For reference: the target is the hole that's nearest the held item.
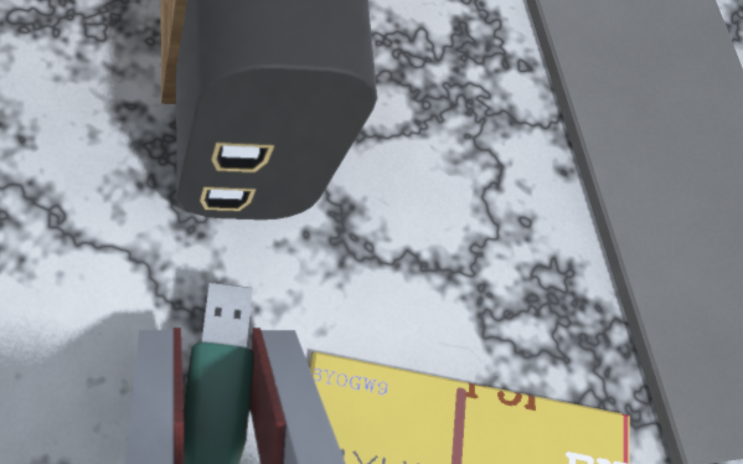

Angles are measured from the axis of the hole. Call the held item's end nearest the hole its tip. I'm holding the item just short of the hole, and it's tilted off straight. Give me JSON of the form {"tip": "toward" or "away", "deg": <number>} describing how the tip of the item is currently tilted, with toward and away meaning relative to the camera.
{"tip": "away", "deg": 2.9}

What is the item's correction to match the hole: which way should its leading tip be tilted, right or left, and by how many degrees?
Left, 7.6 degrees

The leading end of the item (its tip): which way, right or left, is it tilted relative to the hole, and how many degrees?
Right, 7.6°

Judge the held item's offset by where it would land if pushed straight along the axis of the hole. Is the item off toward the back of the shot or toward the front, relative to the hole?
Toward the front

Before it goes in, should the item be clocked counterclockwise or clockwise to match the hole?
clockwise

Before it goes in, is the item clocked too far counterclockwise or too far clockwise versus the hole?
counterclockwise
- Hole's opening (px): [226, 199]
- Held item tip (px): [229, 291]
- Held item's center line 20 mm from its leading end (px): [217, 394]
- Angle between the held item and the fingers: 48.4°
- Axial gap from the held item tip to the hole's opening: 1.98 cm
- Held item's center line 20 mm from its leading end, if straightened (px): [232, 395]
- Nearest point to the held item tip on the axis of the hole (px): [228, 294]
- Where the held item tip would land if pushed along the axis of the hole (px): [226, 196]
